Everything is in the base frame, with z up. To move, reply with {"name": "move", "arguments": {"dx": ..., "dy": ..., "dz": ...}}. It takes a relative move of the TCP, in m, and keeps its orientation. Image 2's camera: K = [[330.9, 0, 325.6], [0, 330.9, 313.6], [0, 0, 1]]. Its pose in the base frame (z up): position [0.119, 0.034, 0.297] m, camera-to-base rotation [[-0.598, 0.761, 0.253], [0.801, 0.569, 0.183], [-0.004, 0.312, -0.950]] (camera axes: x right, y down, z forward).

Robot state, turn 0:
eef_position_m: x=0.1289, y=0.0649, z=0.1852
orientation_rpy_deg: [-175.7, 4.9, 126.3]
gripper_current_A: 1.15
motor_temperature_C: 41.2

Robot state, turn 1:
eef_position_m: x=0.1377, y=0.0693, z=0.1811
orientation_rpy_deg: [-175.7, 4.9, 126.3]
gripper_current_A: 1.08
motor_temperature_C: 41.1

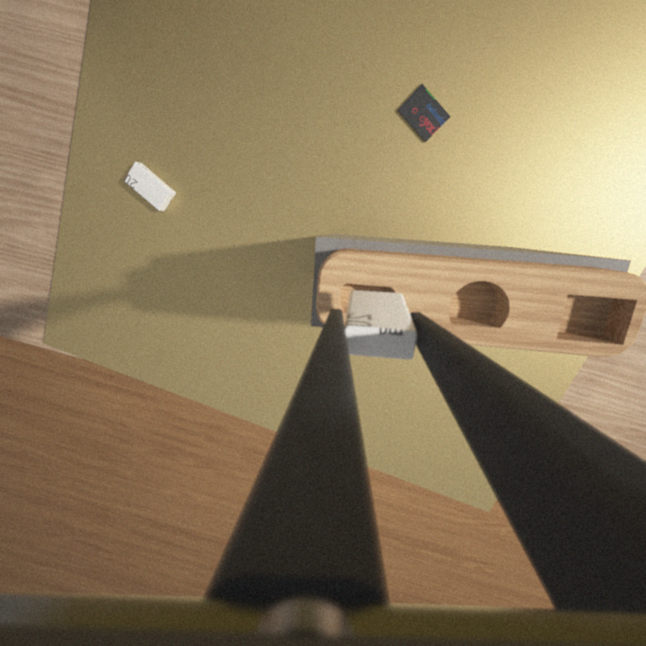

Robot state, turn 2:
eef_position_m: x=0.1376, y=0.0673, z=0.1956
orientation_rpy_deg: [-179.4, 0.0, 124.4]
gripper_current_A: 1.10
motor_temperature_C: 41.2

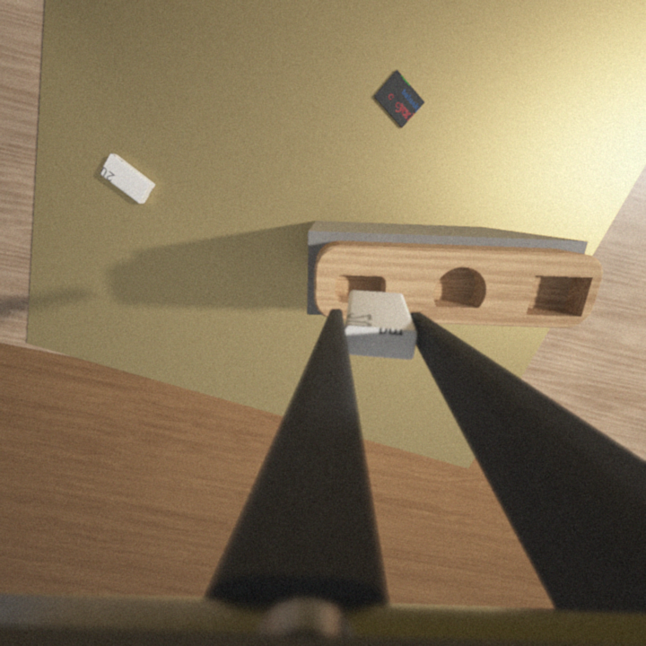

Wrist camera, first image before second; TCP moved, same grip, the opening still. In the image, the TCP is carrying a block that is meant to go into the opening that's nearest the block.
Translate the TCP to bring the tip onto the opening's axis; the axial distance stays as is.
{"name": "move", "arguments": {"dx": 0.0039, "dy": 0.0001, "dz": 0.0000}}

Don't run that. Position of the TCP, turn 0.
x=0.1289, y=0.0649, z=0.1852

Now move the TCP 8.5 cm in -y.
{"name": "move", "arguments": {"dx": 0.0000, "dy": -0.0850, "dz": 0.0000}}

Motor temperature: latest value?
41.2 C
